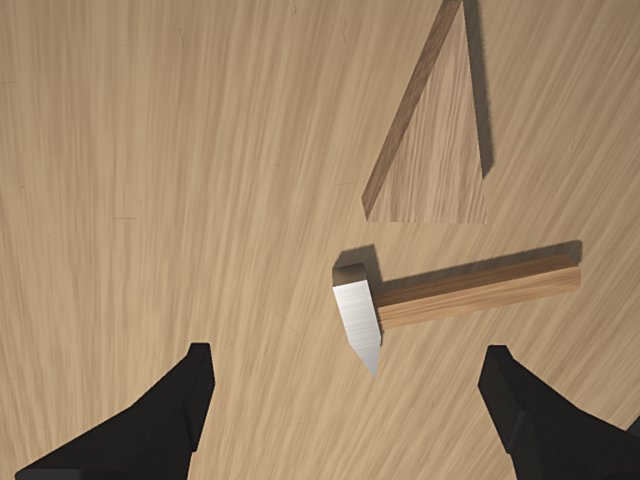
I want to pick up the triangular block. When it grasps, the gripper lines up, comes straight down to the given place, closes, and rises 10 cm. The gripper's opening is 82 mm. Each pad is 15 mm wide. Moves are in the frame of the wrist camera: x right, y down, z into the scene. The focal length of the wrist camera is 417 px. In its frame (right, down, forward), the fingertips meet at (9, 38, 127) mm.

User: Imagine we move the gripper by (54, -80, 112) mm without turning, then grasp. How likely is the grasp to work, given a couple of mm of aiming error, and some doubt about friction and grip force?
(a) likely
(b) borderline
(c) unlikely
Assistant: b

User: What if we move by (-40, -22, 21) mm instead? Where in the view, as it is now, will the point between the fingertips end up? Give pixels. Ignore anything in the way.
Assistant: (232, 284)

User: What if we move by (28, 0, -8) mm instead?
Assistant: (447, 373)

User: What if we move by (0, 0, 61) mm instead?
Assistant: (338, 324)

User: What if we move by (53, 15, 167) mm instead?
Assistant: (407, 315)

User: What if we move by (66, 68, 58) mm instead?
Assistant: (487, 479)

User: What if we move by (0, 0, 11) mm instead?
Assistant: (345, 354)
